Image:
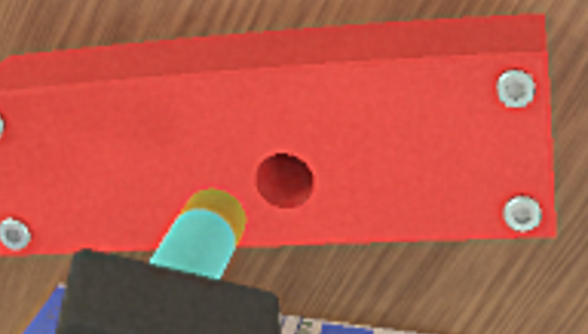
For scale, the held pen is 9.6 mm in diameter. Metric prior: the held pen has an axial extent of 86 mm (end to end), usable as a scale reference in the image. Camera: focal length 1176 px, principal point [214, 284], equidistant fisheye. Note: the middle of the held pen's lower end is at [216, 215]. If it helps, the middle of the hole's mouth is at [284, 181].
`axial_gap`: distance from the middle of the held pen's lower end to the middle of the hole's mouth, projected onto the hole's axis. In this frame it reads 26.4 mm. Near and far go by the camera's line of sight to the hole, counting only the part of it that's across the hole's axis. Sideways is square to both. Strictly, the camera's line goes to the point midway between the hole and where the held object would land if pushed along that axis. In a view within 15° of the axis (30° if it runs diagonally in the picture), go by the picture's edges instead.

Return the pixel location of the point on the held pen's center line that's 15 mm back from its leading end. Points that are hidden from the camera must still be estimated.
[191, 259]
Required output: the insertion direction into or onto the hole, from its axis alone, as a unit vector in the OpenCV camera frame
[0.24, -0.47, 0.85]
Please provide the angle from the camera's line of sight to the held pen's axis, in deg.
28 deg
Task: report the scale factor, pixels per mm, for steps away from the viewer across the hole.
5.2
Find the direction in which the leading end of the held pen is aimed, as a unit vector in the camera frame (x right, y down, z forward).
[0.24, -0.46, 0.85]
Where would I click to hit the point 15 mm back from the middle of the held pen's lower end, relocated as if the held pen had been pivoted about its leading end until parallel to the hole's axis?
[191, 259]
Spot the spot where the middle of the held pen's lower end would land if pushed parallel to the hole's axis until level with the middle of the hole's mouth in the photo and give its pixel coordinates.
[253, 151]
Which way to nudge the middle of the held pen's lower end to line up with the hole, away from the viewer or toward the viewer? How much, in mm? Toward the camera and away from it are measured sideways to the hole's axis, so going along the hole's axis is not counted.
away, 2.3 mm
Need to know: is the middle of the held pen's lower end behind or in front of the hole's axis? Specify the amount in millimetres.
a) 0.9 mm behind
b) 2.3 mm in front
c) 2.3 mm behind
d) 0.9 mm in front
b
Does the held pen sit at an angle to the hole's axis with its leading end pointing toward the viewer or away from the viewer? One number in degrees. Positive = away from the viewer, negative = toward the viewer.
0
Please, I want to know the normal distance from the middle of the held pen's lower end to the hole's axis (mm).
7.6 mm
